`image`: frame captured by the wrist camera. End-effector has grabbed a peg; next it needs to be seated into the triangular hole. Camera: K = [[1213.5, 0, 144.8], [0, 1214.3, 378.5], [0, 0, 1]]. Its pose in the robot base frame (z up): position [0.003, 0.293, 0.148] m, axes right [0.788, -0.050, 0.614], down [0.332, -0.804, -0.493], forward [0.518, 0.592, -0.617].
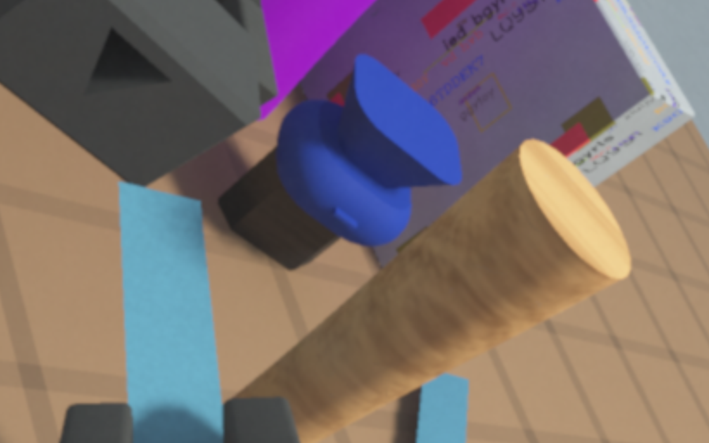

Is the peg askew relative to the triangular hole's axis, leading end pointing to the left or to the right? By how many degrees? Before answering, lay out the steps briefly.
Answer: Leading end at (151, 206)
30 mm back along its center line: (162, 377)
If it were straight, that would be at (155, 395)
The difference has a component of 7.5 px to the right
At about 8.42 px/mm, that's 7.5 / 8.42 = 0.9 mm
Its rear end leans asin(0.9 / 30) = 2° that way, so its leading end points to the left
Final answer: Left, 2°
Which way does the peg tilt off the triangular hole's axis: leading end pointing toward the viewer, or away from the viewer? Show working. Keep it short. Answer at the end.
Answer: If it were straight, the peg would be seen about 48° from end-on
It's seen about 42° from end-on
Its rear end leans 48 - 42 = 6° toward the viewer, so its leading end points away from the viewer
Final answer: Away
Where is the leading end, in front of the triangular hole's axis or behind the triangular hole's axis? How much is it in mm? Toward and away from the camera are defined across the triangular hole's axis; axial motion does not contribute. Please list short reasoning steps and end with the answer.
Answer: Leading end at (151, 206), triangular hole at (122, 68)
Gap along the axis ≈ 24.4 mm
Pushed straight in, it lands at (148, 79)
Its miss has a component of 11.2 px away from the viewer
Scale that way ≈ 5.3 px/mm
Offset = 11.2 / 5.3 = 2.1 mm
Final answer: Behind, 2.1 mm
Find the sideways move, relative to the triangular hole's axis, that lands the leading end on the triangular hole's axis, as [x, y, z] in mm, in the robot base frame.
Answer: [-4.3, 0.0, -0.7]
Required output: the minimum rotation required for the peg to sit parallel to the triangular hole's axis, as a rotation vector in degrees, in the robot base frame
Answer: [6, 0, 3]
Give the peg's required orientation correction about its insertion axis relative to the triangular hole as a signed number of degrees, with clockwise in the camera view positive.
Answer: 30°
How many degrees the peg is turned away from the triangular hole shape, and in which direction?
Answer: 30° counterclockwise
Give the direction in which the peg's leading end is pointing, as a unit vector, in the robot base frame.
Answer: [0.05, 1.00, -0.05]
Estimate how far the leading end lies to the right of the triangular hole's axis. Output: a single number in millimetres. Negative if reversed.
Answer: +3.8
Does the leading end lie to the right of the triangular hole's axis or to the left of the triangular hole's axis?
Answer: Right
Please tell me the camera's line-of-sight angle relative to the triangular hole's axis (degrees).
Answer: 42°
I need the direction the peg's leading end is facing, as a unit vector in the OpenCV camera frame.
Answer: [-0.04, -0.76, 0.65]
